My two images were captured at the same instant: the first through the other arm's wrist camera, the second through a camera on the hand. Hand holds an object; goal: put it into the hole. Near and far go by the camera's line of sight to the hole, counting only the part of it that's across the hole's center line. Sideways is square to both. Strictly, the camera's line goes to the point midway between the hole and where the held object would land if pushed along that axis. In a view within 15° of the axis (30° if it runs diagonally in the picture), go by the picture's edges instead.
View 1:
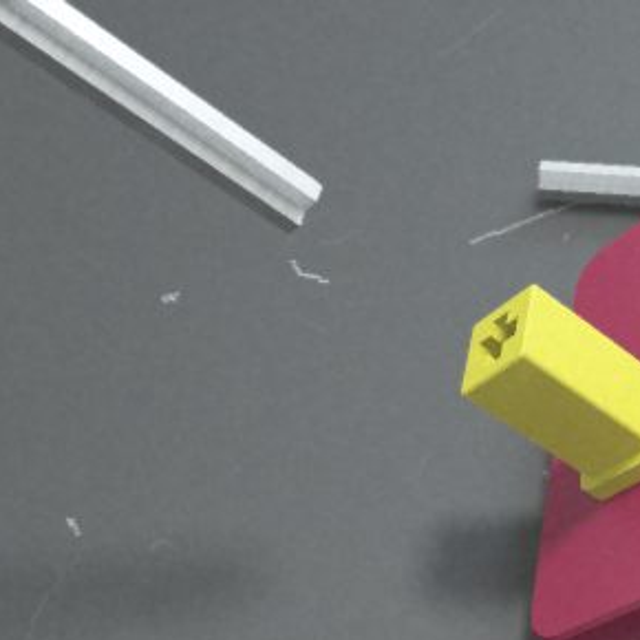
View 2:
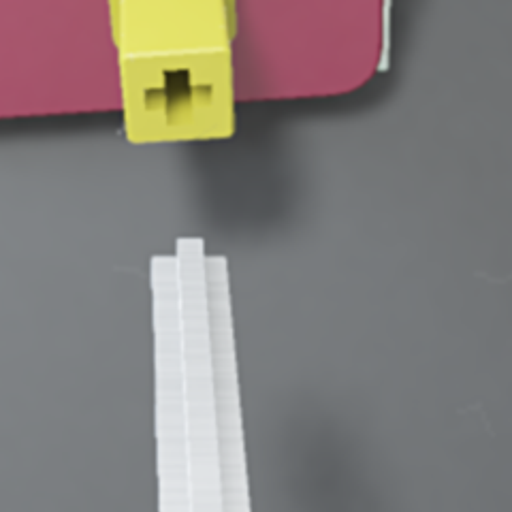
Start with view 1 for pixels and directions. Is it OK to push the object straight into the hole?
Not yet. Roll the object 5° counterclockwise, as seen from its back end. Then guide it straight in.

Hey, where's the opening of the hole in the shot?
(496, 339)

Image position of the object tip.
(302, 207)

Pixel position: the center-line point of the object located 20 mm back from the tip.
(165, 113)

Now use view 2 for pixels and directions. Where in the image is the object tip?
(188, 266)

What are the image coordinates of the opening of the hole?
(178, 97)

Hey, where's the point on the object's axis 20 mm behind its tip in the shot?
(196, 399)

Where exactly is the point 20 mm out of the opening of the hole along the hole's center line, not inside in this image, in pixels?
(184, 191)

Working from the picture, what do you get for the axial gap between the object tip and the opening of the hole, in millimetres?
33

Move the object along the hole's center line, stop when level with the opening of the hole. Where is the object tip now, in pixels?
(178, 100)

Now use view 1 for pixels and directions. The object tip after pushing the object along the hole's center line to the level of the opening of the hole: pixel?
(494, 340)
